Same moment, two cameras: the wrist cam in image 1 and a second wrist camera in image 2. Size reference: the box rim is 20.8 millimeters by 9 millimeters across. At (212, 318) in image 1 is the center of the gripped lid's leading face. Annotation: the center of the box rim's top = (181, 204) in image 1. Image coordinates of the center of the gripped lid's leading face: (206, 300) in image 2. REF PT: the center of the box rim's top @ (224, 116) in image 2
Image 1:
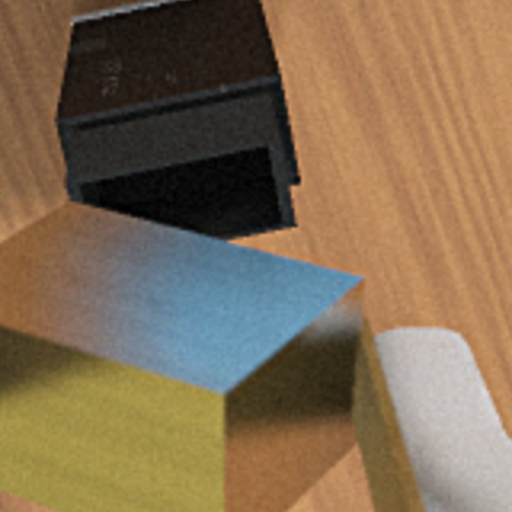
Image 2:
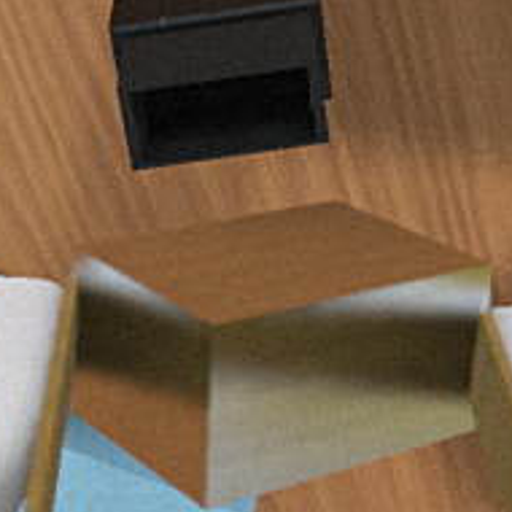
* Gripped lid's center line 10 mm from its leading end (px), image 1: (139, 374)
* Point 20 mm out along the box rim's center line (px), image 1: (185, 277)
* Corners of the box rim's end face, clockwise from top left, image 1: (64, 181), (280, 137), (297, 226), (85, 269)
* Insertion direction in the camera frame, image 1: [0.00, -0.41, 0.91]
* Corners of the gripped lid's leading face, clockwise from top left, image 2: (68, 244), (334, 198), (324, 349), (69, 410)
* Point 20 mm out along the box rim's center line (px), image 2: (227, 191)
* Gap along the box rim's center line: 37 mm
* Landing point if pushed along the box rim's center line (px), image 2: (205, 141)
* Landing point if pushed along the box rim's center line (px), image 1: (200, 175)
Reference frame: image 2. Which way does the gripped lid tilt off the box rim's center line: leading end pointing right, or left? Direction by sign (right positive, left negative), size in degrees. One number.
-34
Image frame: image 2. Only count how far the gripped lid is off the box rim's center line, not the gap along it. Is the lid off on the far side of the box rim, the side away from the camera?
Yes
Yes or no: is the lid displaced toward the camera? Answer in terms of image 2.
No
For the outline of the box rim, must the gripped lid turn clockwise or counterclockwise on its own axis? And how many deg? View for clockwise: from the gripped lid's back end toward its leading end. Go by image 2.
13° counterclockwise
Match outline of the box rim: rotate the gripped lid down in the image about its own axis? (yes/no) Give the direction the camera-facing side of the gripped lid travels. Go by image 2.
Yes
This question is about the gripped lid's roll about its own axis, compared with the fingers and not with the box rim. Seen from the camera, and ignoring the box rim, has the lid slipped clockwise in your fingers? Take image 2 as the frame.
No
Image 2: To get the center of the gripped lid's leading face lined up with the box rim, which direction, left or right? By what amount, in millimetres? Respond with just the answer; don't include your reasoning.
2 mm right
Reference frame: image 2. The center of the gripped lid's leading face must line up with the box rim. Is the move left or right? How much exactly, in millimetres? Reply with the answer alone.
2 mm right
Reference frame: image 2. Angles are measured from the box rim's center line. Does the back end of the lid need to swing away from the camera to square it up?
Yes
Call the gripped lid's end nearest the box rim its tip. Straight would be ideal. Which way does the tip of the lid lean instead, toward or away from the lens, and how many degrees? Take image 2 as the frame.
Away from the lens, 4°
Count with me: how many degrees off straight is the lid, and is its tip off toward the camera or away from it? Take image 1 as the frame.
4 degrees, toward the camera.
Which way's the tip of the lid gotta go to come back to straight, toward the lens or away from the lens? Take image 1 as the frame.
Away
